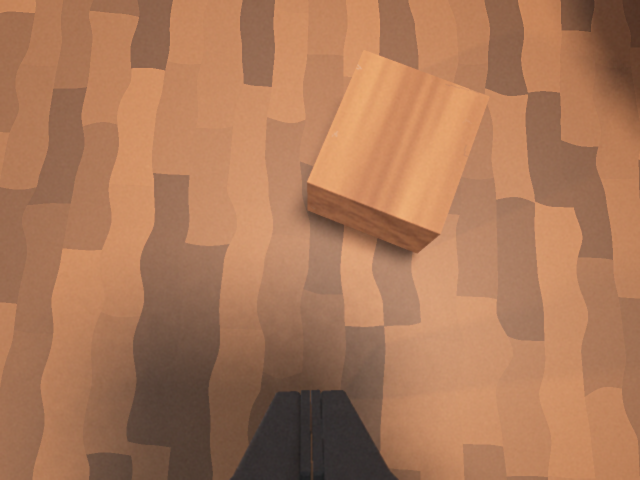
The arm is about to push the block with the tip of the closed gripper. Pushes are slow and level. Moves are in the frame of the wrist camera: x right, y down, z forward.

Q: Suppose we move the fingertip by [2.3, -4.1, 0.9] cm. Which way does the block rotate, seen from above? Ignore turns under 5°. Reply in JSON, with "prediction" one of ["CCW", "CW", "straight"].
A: {"prediction": "CCW"}

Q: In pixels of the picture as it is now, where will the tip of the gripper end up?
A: [409, 217]

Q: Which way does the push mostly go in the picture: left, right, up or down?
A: up

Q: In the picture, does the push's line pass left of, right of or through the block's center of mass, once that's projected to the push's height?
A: Right of it
